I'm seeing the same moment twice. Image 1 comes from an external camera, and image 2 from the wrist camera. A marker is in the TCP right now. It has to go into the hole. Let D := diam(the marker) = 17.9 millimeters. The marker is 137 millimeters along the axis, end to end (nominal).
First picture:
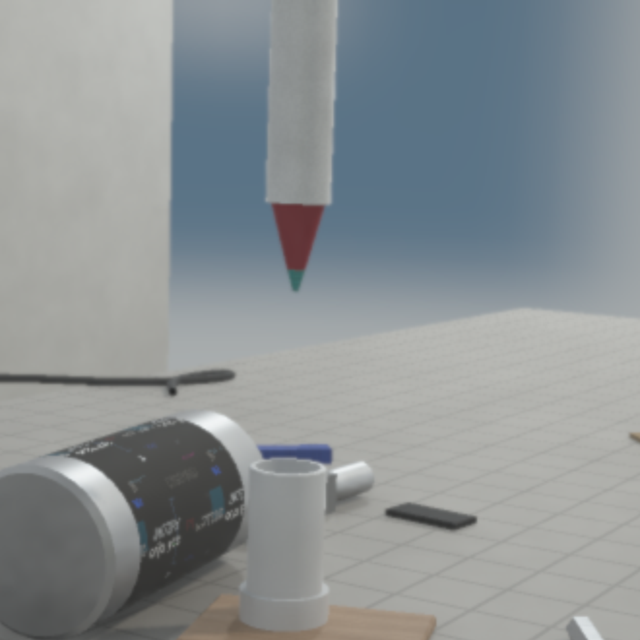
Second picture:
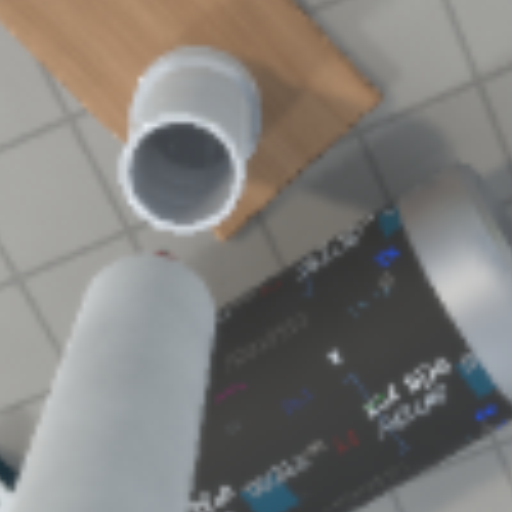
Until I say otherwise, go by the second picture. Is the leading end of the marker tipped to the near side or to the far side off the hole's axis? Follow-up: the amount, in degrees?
0°
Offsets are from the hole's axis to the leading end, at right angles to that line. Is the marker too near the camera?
Yes
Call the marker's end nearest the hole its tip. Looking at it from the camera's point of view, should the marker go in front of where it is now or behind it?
behind
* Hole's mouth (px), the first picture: x=288, y=466
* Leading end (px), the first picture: x=295, y=291
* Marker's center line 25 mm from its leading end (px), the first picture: x=298, y=201
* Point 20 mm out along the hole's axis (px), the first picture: x=290, y=398
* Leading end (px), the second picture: x=164, y=254
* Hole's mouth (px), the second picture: x=182, y=174
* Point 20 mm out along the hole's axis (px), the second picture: x=173, y=208
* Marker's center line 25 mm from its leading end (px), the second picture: x=148, y=317
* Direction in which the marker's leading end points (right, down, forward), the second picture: [-0.03, -0.43, 0.90]
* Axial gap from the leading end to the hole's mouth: 51 mm
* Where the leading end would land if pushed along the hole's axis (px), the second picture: x=189, y=157
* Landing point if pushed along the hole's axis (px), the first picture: x=290, y=469
